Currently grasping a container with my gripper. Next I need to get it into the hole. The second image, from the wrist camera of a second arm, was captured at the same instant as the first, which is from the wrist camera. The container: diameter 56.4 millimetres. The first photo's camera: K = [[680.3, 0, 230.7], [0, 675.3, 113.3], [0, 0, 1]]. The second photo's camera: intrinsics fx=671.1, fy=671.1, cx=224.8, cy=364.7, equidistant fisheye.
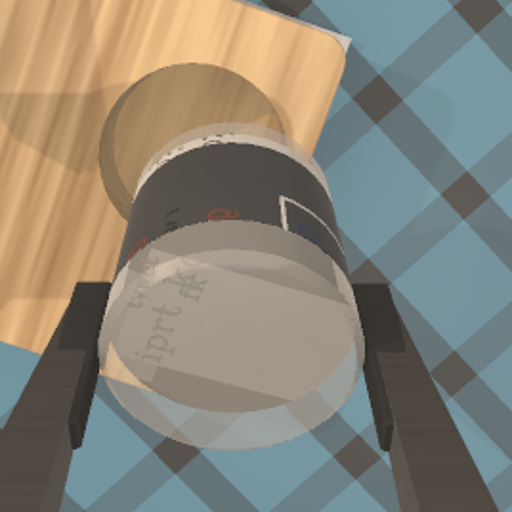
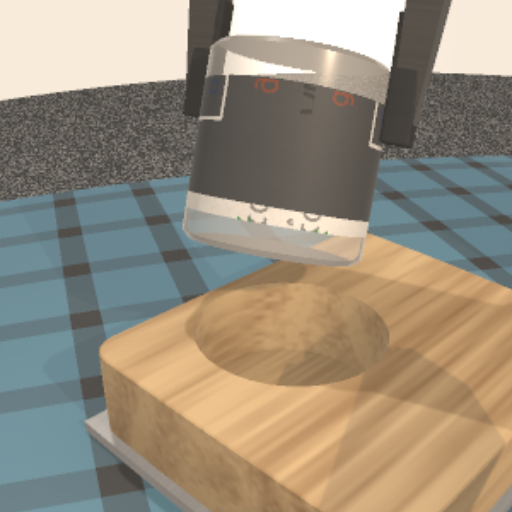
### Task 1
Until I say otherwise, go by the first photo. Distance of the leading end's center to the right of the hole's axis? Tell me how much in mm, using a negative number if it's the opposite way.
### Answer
12
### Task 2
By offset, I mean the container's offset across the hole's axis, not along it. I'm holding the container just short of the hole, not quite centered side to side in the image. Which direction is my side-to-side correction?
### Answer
Leftward.
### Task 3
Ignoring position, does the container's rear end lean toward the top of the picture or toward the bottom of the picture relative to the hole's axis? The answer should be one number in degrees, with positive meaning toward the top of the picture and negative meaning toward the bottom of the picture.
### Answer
-20
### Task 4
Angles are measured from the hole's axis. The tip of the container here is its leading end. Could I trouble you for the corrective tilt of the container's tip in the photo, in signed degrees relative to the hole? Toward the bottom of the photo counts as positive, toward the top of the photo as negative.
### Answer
+20°
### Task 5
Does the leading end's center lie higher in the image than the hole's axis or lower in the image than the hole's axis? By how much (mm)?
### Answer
11 mm lower
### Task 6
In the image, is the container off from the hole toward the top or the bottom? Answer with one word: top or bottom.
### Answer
bottom
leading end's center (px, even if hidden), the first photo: (232, 205)
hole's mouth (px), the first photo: (193, 157)
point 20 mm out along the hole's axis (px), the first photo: (190, 167)
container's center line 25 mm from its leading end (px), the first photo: (232, 258)
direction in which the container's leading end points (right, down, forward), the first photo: [0.01, -0.43, 0.90]
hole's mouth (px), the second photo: (291, 328)
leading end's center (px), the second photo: (271, 248)
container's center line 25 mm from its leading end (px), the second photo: (284, 169)
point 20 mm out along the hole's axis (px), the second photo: (294, 269)
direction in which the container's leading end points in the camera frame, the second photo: [-0.15, 0.95, 0.29]
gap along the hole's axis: 20 mm
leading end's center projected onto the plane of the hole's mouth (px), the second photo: (270, 303)
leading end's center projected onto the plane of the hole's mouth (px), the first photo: (232, 192)
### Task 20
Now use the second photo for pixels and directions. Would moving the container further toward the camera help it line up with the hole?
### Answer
Yes
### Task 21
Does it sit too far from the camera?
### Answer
Yes.
